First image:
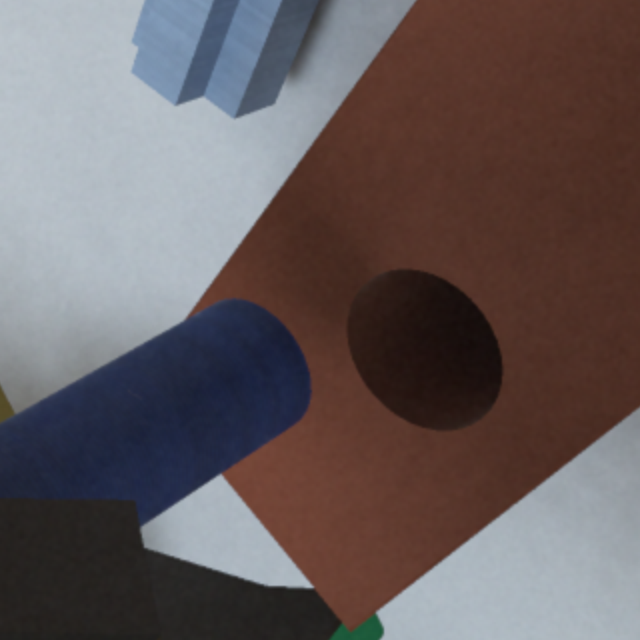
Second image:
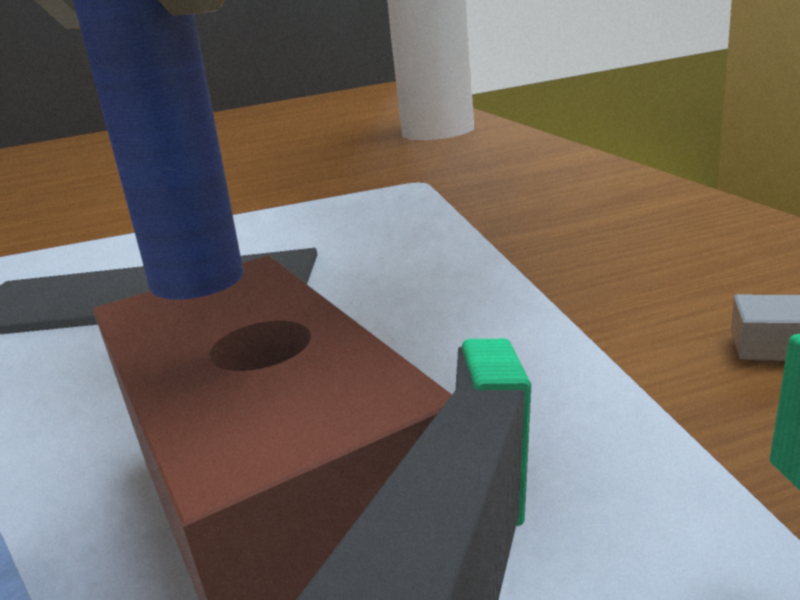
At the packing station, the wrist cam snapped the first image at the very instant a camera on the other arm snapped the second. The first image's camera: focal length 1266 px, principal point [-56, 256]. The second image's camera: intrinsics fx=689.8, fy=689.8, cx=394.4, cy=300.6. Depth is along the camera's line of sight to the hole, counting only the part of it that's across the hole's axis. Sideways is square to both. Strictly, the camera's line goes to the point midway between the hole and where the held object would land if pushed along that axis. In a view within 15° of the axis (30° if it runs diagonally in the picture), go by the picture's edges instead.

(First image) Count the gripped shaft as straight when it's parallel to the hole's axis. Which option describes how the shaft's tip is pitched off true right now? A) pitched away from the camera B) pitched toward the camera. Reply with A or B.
B

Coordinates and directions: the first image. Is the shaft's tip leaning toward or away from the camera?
It's leaning toward the camera.

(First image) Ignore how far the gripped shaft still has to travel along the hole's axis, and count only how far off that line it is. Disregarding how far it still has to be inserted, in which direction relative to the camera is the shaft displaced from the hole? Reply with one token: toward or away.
away

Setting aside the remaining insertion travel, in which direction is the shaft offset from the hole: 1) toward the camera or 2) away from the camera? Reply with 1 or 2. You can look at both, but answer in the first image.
2

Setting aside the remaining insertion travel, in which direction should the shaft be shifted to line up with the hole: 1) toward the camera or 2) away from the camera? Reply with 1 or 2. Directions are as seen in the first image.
1

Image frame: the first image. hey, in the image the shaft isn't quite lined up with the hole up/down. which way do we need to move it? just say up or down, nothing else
down

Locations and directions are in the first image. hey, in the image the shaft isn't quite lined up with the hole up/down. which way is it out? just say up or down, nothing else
up

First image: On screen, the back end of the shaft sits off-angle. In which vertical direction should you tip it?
Up
